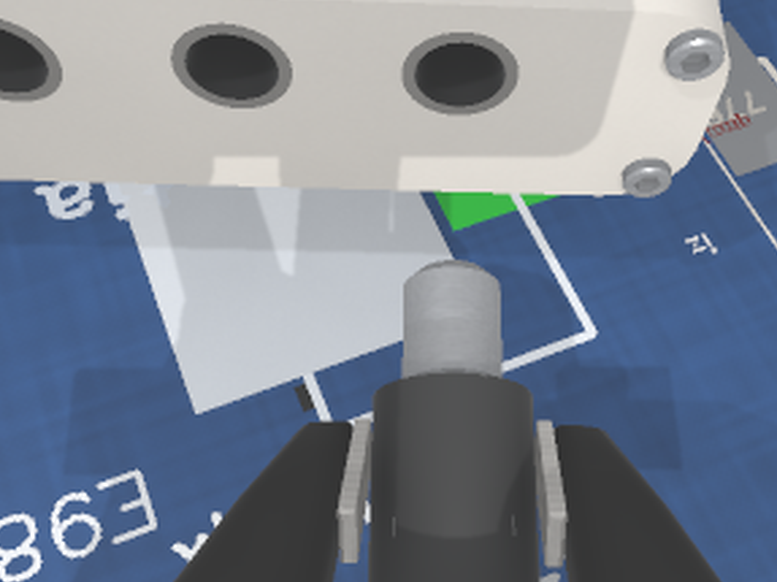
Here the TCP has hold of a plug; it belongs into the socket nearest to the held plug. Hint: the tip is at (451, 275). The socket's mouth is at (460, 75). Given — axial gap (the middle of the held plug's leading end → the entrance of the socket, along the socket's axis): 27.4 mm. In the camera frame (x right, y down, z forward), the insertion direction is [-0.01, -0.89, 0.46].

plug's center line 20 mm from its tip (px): (453, 457)
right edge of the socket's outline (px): (505, 75)
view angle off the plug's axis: 64°
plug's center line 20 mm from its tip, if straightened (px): (453, 451)
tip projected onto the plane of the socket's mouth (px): (449, 79)
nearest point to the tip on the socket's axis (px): (463, 272)
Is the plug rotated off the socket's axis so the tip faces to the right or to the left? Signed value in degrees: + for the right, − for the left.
0
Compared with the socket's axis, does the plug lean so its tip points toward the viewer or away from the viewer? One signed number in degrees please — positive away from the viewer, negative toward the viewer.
-5
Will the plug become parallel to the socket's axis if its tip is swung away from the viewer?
yes
